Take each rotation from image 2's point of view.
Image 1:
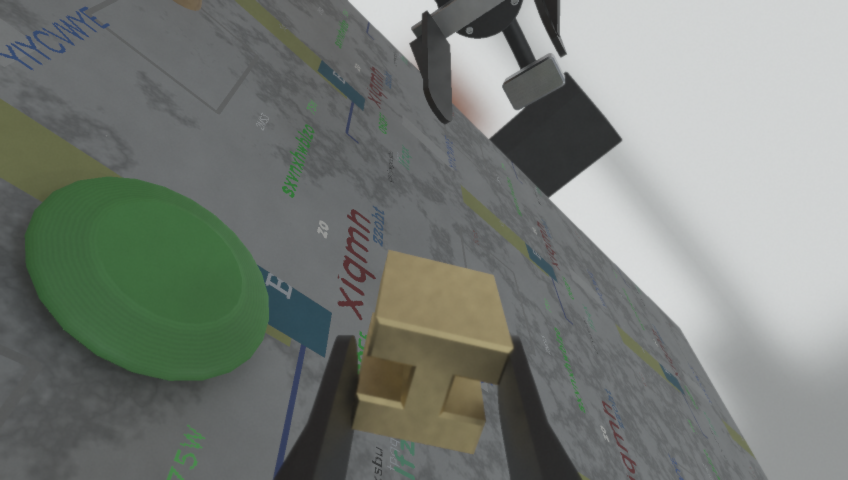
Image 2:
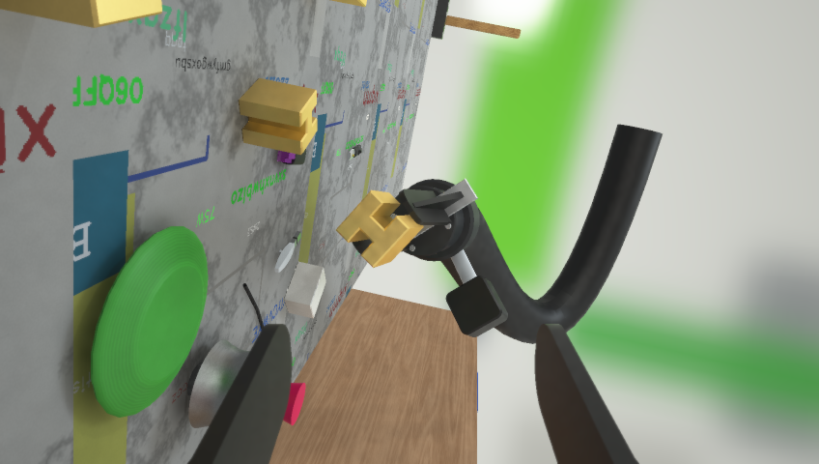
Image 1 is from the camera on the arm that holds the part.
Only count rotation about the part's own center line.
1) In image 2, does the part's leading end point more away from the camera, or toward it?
toward
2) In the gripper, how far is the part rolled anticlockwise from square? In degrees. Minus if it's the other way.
15
